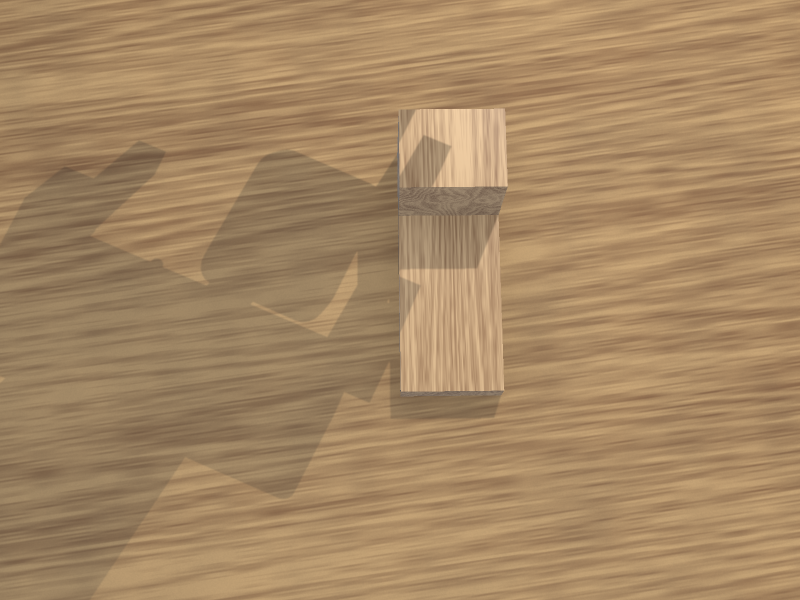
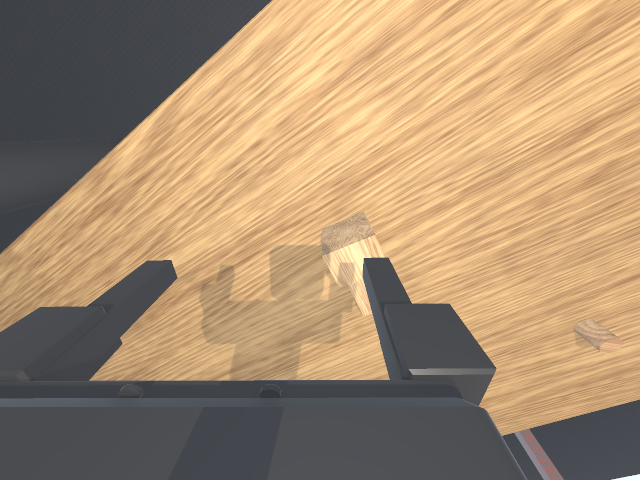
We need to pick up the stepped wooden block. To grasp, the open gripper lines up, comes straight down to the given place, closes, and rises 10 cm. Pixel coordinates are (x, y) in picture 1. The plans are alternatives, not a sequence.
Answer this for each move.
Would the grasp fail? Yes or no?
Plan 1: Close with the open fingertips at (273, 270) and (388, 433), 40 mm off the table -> Yes
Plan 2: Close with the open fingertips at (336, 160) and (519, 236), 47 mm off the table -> Yes
